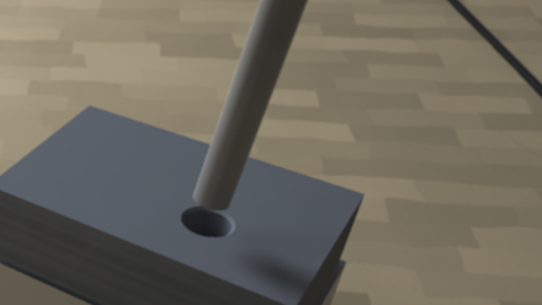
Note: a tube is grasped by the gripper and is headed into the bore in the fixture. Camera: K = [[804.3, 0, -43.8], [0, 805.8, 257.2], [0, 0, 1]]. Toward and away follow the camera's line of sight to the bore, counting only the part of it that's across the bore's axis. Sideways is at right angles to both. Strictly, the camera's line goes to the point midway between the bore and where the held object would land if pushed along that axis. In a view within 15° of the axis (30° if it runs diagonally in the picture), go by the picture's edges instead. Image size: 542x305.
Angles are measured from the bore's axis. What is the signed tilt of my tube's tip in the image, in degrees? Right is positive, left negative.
-5.6°
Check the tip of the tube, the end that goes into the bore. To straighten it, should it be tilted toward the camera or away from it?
Away from it
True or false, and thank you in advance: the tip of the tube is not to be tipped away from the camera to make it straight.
False
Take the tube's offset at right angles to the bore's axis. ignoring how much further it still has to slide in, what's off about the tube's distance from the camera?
it's too close
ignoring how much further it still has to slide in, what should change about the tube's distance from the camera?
make it farther
